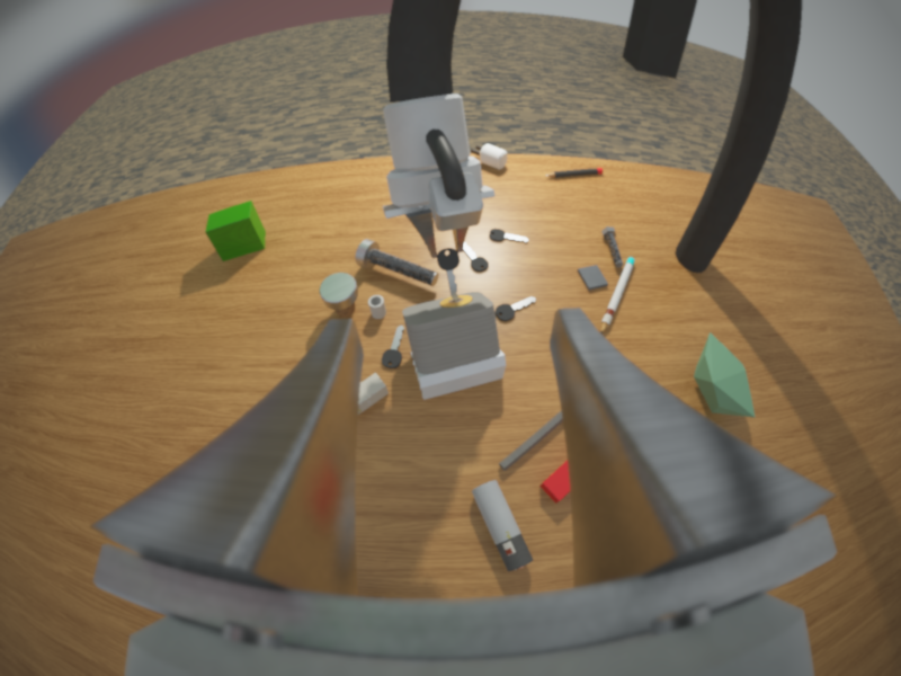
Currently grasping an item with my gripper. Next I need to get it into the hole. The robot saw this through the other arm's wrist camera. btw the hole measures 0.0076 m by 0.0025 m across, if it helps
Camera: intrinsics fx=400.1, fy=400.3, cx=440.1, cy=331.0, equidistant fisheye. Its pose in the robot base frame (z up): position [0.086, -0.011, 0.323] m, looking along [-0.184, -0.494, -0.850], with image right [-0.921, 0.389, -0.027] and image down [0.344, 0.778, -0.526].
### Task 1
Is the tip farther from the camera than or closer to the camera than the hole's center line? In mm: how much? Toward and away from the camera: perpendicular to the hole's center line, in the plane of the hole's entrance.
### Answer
Hard to tell from this view: probably between 5.0 mm closer and 9.0 mm farther. I'd look again from closer, or from another side.
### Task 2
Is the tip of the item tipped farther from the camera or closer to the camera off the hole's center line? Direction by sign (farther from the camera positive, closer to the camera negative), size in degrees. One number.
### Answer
0.1
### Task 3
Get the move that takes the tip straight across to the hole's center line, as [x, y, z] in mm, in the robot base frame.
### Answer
[0.0, 0.0, 0.0]
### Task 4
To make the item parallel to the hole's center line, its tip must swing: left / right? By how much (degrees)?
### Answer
left, 0.1 degrees
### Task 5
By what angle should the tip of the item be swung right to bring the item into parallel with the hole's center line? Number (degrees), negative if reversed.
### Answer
-0.1
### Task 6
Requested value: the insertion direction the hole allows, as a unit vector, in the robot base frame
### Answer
[0.08, 0.61, -0.79]
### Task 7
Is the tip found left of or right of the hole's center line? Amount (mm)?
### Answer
0.0 mm
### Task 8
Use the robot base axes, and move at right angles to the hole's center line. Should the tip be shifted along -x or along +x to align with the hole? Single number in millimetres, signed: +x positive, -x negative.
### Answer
0.0
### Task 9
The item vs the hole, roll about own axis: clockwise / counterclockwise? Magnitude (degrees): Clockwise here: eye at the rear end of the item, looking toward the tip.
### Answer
Unclear from this view: probably between 27.0 degrees clockwise and 37.0 degrees counterclockwise. I'd look again from closer, or from another side.
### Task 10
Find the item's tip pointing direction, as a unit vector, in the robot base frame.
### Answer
[0.08, 0.60, -0.79]
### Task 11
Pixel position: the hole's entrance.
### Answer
(455, 300)
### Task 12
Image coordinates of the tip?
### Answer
(455, 300)
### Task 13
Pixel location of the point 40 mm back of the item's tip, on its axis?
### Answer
(447, 254)
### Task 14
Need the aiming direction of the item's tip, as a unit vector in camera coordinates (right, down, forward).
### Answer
[0.19, 0.91, 0.36]
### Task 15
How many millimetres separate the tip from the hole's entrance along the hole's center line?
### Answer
0.2 mm
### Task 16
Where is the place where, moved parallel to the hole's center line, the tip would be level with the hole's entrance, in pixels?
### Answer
(456, 300)
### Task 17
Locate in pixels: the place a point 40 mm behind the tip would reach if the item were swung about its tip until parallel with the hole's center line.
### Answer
(447, 254)
